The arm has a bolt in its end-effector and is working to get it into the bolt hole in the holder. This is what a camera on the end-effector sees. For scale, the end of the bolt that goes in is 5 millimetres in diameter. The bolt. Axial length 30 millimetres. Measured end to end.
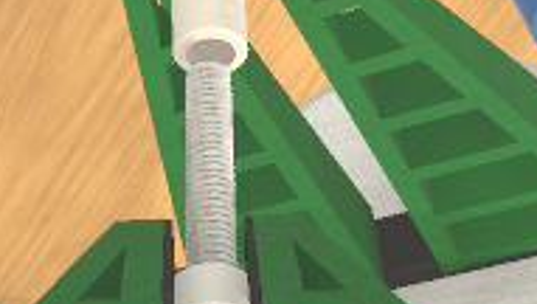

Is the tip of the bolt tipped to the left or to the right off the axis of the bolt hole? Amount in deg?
2° right
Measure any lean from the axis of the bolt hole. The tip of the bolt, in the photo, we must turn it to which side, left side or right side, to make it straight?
left
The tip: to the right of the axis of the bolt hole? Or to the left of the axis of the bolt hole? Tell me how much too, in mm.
0.4 mm left
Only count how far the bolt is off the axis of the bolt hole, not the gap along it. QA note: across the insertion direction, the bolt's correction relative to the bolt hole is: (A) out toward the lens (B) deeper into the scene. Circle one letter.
A
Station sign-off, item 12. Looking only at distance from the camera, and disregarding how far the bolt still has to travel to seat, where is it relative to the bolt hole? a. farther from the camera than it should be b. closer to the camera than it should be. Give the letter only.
a
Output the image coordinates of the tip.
(208, 75)
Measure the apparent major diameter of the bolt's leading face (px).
45
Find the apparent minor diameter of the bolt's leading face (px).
29
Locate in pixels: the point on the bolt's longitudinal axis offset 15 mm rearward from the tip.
(210, 191)
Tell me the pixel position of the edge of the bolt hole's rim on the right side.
(235, 53)
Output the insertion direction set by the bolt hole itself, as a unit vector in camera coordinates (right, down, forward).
[-0.01, -0.73, 0.68]
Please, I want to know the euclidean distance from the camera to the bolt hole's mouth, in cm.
15.3 cm
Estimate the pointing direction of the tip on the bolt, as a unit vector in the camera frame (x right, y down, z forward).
[0.02, -0.73, 0.69]
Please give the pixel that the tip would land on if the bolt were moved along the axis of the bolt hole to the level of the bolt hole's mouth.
(207, 60)
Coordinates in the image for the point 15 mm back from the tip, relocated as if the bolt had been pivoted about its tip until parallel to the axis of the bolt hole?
(214, 191)
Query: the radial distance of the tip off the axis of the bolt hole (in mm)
0.9
